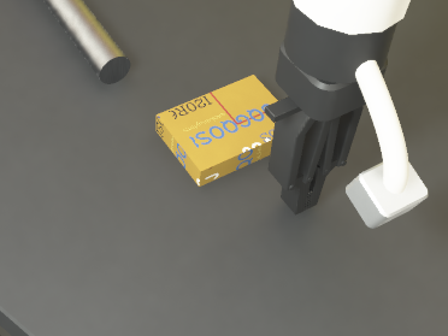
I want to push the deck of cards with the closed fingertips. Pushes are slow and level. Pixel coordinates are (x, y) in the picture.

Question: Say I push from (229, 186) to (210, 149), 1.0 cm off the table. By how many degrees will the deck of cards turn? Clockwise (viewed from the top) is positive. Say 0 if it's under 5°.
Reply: 16
